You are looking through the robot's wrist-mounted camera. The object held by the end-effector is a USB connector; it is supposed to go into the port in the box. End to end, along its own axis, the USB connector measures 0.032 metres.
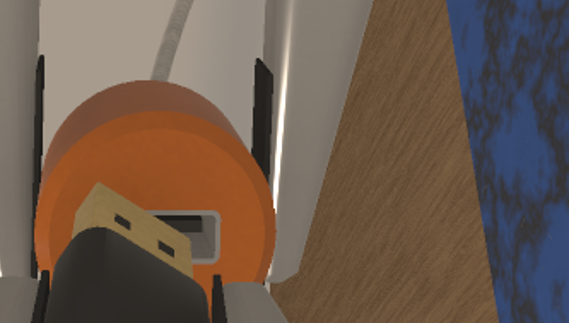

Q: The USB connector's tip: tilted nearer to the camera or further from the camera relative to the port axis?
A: Nearer
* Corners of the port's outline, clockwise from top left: (102, 215), (215, 215), (214, 258), (101, 259)
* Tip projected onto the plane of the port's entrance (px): (132, 223)

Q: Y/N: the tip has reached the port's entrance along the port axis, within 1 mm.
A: Yes

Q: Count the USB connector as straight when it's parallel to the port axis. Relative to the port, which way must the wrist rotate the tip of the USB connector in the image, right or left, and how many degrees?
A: Left, 5 degrees

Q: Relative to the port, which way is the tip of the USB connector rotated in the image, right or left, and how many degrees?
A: Right, 5 degrees

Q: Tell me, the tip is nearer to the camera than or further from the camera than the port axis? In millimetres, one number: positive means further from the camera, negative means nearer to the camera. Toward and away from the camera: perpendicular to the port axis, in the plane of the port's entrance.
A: -2.0

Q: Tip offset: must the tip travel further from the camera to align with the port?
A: Yes
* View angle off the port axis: 20°

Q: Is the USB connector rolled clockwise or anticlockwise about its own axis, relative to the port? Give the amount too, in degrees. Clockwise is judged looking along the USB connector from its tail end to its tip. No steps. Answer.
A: Clockwise, 32°

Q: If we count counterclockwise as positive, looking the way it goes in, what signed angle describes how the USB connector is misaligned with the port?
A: -32°
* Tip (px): (133, 225)
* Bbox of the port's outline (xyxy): [101, 215, 215, 259]
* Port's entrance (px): (159, 237)
